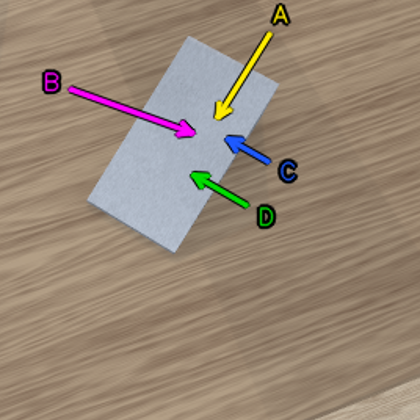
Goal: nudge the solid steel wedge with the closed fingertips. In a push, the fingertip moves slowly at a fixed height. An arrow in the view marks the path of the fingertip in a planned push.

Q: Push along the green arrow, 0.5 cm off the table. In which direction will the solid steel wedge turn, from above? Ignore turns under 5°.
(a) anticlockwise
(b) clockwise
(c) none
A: b
